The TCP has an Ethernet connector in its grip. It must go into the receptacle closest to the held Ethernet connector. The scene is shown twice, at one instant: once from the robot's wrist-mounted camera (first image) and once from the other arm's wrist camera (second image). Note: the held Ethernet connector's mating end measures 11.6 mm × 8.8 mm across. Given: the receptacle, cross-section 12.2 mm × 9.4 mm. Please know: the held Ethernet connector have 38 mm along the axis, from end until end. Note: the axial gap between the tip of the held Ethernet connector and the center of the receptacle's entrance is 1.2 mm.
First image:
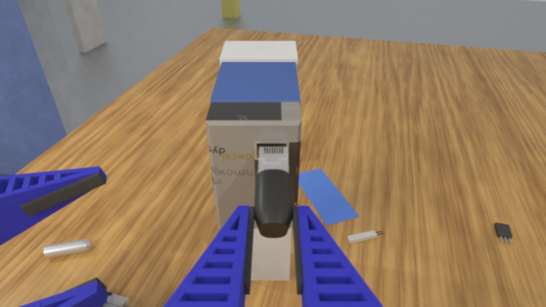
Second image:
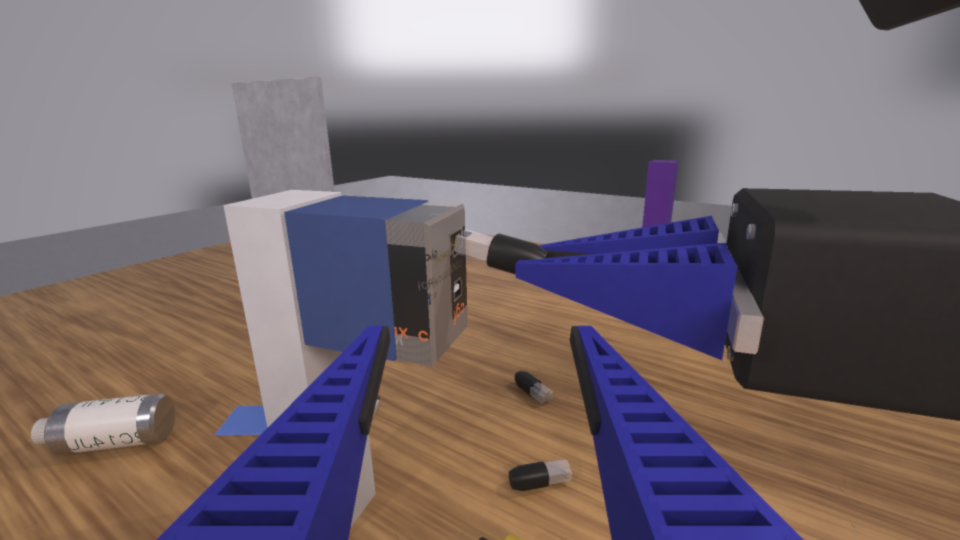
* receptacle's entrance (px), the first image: (271, 150)
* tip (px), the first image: (273, 152)
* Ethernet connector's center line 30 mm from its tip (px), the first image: (273, 212)
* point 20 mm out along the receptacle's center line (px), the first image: (271, 180)
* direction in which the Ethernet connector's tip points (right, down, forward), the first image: [0.00, -0.73, 0.69]
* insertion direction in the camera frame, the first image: [0.00, -0.58, 0.82]
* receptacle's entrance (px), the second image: (456, 240)
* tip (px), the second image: (459, 239)
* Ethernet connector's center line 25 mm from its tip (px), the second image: (515, 256)
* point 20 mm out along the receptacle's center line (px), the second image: (501, 243)
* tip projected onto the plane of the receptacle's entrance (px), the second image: (456, 239)
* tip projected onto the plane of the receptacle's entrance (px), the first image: (273, 150)

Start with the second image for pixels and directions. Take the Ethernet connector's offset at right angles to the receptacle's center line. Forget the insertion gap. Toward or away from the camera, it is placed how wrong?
Too far away from the camera

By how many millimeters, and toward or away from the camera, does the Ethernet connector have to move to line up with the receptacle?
0.8 mm toward the camera.

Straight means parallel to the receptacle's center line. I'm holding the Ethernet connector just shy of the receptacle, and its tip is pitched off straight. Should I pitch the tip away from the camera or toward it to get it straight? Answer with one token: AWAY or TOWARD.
AWAY

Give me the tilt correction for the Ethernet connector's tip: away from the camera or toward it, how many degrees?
Away from the camera, 3°

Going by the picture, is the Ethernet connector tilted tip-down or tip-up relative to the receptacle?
tip-up

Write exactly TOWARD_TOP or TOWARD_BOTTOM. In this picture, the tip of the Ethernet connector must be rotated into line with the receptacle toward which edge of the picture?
TOWARD_BOTTOM
